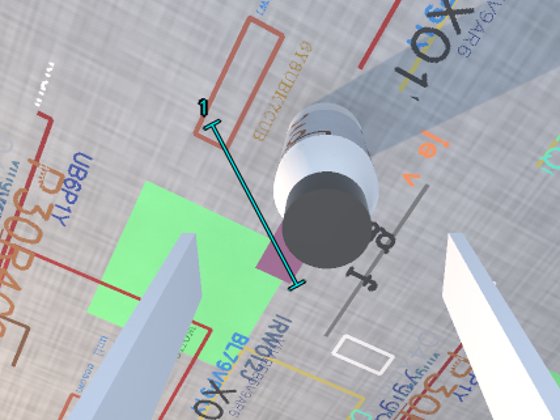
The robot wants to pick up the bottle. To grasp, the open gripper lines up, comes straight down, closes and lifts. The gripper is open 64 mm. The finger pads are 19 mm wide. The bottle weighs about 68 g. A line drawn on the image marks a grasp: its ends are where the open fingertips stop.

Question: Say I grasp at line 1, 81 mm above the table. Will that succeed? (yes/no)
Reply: no
